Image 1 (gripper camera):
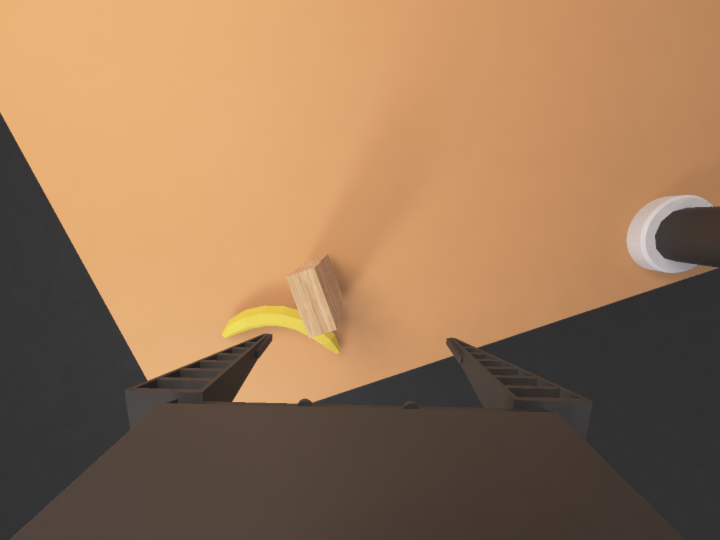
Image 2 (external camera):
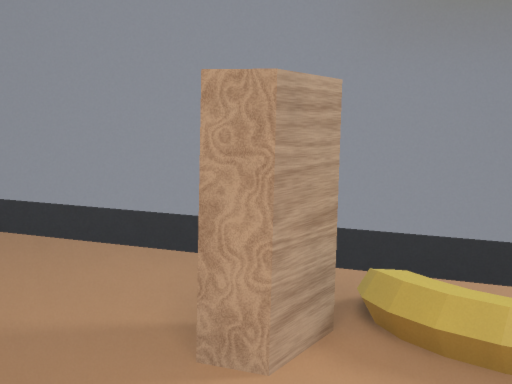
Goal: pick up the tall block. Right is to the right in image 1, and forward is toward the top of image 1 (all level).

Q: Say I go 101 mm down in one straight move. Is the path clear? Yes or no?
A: No
